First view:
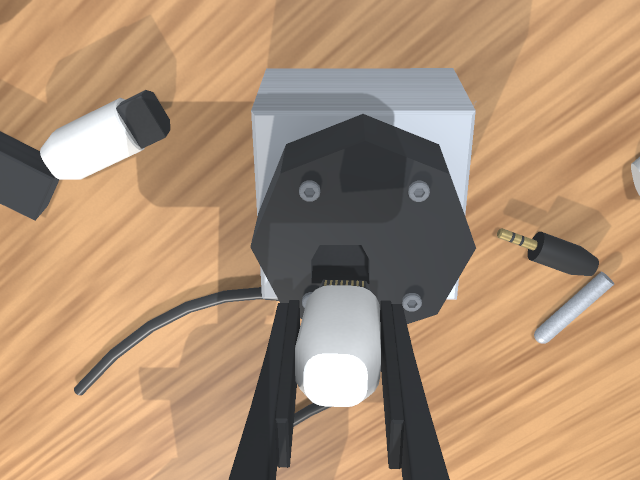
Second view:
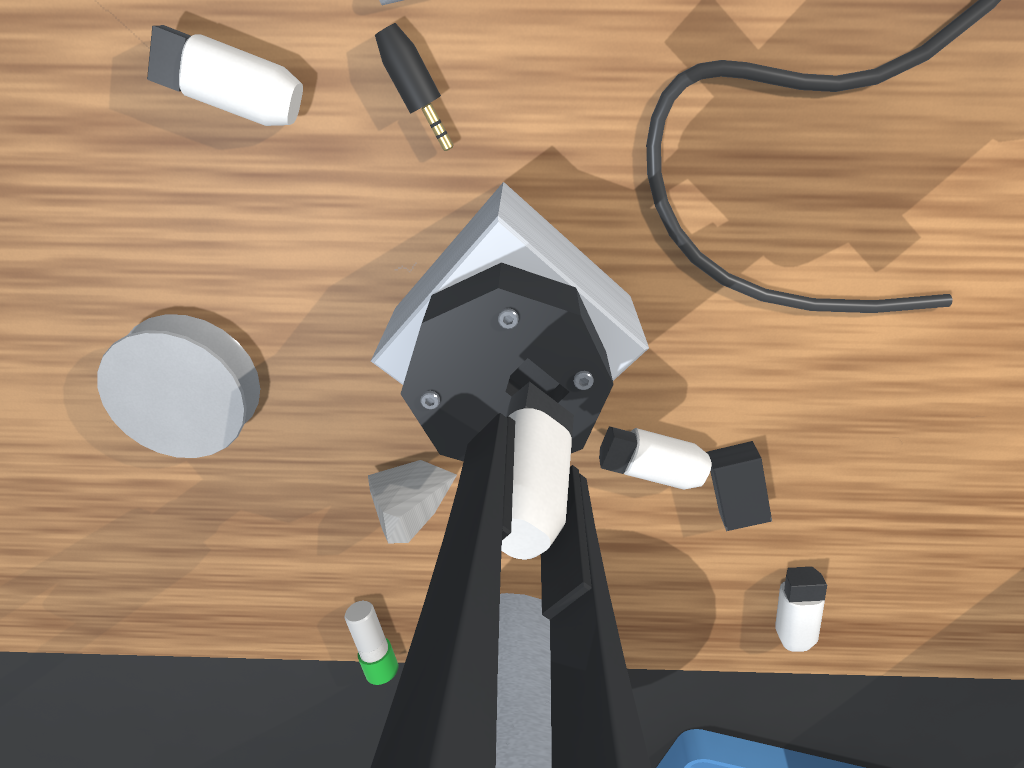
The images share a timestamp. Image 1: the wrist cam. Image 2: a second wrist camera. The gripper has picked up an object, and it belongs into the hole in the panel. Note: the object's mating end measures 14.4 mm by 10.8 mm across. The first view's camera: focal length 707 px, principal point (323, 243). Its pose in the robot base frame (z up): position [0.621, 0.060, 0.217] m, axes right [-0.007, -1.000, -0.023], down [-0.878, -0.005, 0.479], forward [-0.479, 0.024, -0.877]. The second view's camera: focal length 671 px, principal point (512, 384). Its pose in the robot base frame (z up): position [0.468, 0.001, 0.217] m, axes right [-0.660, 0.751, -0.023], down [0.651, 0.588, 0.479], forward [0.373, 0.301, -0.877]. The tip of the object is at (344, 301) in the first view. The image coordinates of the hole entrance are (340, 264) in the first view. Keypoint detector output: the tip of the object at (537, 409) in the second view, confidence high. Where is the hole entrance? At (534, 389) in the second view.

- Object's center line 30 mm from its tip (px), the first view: (338, 358)

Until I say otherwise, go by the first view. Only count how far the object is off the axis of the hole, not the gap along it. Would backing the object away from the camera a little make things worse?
Yes

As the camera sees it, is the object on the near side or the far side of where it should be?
the far side
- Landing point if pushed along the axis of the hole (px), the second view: (536, 382)
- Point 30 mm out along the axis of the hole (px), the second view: (535, 454)
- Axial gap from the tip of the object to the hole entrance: 14 mm
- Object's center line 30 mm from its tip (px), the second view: (523, 504)
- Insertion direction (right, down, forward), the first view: [0.02, -0.48, 0.88]

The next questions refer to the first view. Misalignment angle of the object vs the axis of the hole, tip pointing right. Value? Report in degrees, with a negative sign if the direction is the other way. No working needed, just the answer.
3

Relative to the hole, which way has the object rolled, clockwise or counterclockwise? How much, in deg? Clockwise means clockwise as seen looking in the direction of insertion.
0°
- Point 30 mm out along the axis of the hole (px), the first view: (340, 335)
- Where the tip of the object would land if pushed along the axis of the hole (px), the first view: (344, 271)

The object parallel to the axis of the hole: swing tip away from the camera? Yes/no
No
